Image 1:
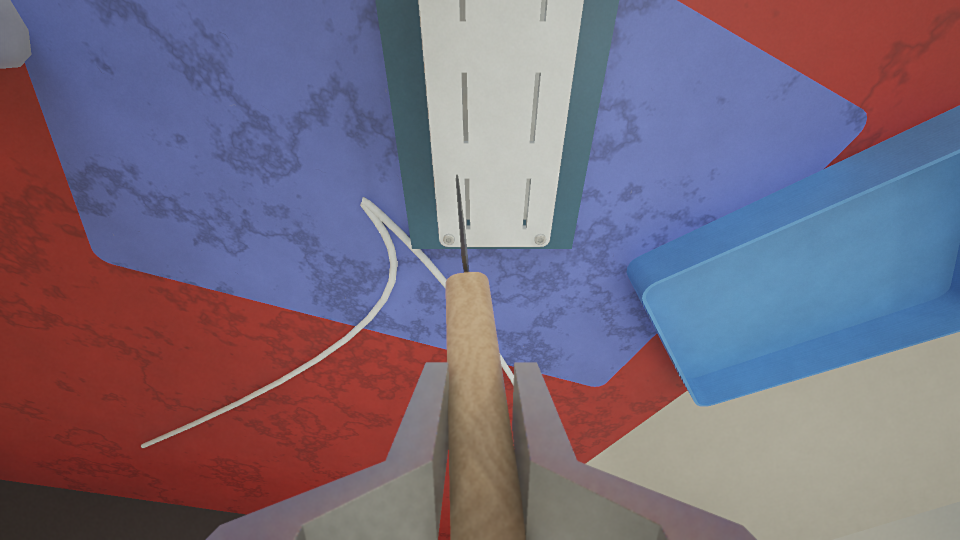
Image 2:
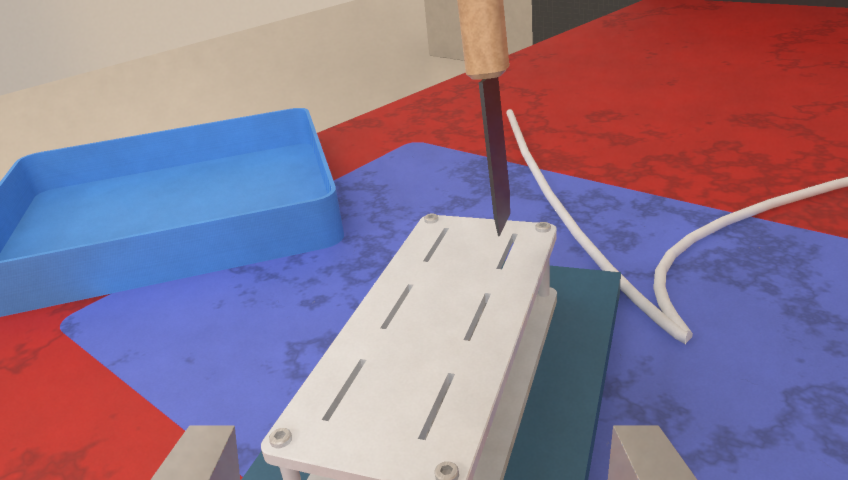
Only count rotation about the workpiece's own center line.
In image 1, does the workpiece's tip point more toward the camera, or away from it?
Away

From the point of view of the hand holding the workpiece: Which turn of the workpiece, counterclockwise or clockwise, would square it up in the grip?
Clockwise

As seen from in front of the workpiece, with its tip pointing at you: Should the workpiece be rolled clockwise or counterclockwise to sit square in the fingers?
Counterclockwise

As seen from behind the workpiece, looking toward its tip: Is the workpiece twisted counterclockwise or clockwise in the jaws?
Counterclockwise
